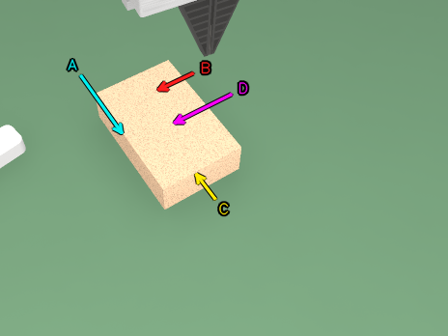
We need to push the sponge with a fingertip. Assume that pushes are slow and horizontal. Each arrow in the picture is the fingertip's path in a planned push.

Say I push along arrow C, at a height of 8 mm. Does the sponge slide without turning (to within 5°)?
Yes
